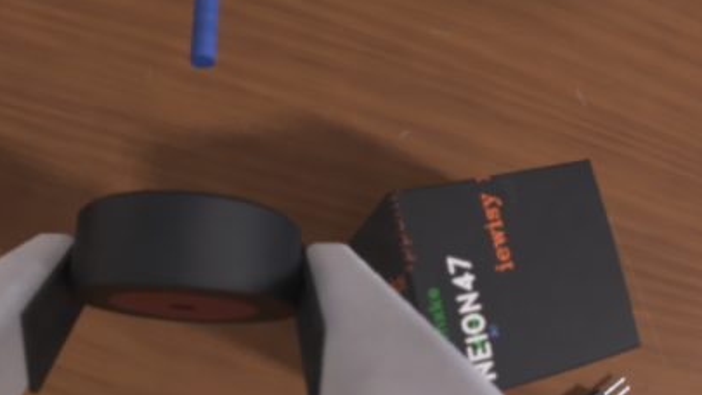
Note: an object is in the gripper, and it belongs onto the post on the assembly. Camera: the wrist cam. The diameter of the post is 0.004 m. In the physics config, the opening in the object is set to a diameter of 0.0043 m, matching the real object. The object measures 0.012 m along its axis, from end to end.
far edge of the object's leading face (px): (188, 252)
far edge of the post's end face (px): (202, 68)
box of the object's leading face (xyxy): [78, 187, 301, 253]
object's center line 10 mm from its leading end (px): (184, 290)

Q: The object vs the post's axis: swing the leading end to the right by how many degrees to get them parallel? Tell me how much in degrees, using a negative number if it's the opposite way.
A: -1.5
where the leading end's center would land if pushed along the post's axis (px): (197, 83)
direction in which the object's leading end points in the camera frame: [0.05, -0.92, 0.39]

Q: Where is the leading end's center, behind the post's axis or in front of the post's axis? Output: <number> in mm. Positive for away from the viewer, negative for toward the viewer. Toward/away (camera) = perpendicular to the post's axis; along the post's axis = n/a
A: 7

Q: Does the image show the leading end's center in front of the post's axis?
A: no
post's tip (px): (202, 62)
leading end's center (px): (189, 226)
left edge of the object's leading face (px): (79, 216)
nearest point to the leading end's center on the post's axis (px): (193, 212)
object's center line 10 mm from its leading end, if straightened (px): (186, 291)
